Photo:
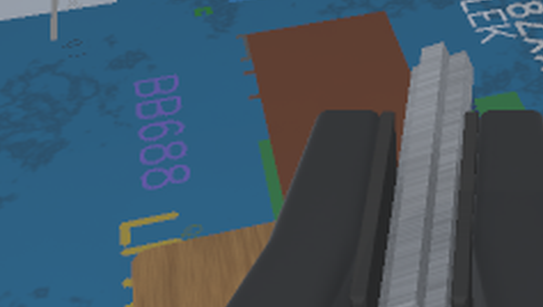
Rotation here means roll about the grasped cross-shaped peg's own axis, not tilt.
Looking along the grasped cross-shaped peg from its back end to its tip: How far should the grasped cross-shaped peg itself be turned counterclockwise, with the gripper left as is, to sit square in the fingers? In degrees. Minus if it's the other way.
-20

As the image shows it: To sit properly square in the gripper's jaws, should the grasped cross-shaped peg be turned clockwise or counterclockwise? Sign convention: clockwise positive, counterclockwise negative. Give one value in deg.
20
